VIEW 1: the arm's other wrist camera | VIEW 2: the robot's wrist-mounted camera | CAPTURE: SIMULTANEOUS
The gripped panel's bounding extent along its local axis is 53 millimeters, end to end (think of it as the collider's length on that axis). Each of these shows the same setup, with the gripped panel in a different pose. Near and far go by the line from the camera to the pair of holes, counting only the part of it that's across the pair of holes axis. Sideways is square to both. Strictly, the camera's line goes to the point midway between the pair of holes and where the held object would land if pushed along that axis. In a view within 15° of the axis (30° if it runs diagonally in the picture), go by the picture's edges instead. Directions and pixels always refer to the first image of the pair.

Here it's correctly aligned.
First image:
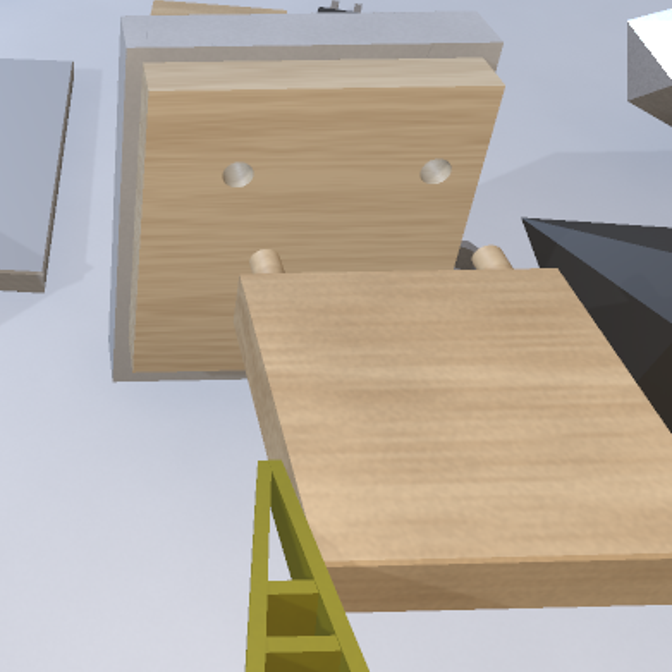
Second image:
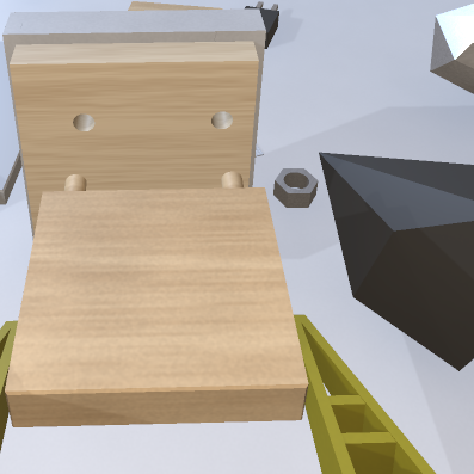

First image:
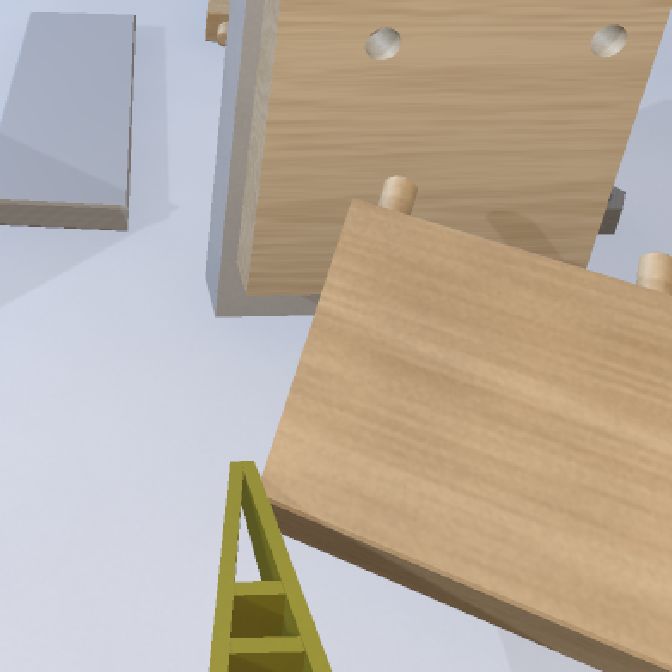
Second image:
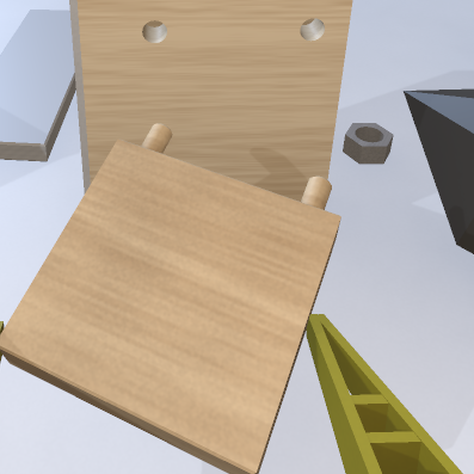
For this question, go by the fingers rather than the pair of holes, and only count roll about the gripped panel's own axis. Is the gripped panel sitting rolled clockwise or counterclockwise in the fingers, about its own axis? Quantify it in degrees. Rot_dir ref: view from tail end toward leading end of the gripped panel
counterclockwise, 6°
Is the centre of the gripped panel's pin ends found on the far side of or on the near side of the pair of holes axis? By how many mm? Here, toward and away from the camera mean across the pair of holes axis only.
far side, 13.1 mm
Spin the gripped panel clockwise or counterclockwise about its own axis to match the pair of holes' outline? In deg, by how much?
0°
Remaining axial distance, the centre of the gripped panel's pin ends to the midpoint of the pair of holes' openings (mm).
19.8 mm
